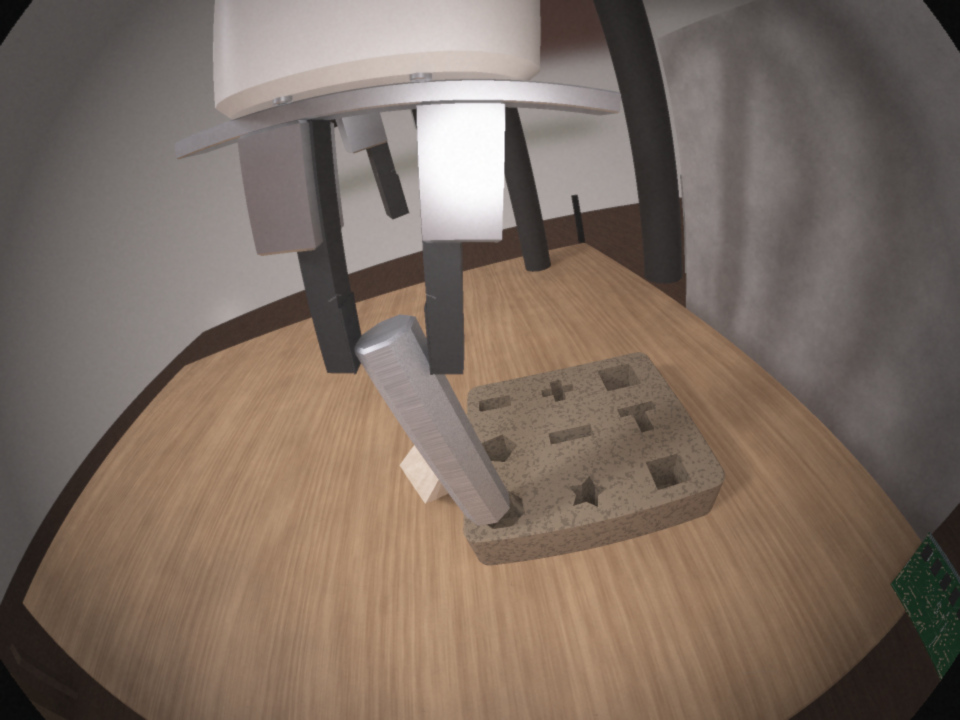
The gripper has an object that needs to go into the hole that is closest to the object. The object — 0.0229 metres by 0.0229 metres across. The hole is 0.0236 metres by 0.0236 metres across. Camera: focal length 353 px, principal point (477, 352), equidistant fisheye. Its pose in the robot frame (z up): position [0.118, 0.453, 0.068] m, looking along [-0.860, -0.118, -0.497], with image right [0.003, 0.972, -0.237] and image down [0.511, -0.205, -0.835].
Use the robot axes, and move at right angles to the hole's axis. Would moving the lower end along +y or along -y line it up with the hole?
+y
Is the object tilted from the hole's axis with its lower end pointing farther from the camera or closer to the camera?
Closer
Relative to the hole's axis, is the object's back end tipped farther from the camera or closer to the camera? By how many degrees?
Farther, 3°
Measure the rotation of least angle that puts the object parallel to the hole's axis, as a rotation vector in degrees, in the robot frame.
[-7, 1, 0]
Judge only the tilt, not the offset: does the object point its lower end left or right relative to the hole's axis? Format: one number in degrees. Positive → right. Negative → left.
7
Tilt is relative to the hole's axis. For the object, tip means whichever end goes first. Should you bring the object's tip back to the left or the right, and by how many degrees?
The left, 7°
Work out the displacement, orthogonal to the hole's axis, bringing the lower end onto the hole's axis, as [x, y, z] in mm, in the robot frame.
[-5.6, 4.6, 0.0]
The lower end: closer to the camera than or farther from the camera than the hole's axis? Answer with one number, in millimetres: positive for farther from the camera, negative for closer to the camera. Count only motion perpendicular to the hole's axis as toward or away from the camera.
-4.2
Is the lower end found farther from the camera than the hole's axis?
No
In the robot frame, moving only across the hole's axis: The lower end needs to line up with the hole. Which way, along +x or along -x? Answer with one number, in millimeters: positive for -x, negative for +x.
5.6
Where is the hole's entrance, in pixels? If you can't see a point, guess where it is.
(501, 508)
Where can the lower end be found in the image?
(488, 506)
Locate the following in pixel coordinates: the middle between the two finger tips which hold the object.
(395, 364)
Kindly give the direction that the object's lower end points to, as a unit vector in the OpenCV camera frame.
[0.36, 0.81, 0.46]
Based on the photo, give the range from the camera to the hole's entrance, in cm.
19.7 cm
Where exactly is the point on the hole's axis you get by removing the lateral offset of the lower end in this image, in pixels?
(497, 496)
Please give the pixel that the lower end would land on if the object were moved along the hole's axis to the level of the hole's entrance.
(493, 518)
